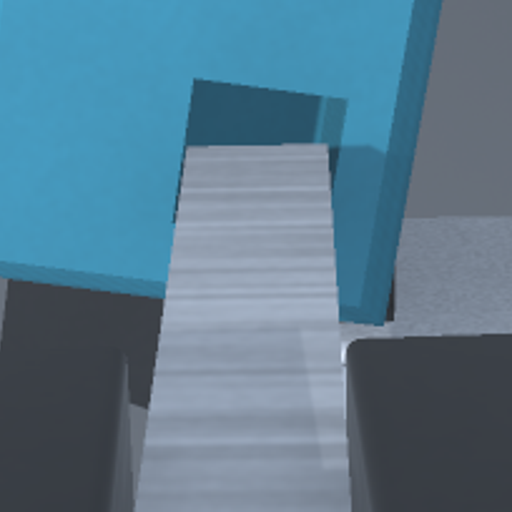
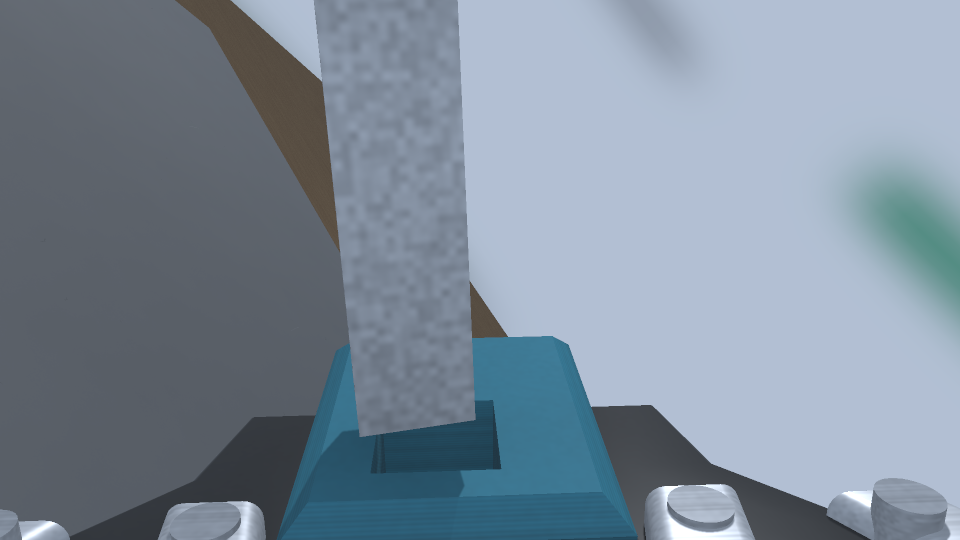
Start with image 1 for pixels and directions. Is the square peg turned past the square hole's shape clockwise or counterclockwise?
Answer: counterclockwise

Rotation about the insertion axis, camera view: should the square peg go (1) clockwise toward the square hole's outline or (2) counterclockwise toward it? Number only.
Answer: 1

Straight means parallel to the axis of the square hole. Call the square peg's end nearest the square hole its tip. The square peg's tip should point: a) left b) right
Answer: a

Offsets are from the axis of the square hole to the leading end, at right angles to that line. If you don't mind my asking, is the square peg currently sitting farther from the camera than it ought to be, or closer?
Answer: farther
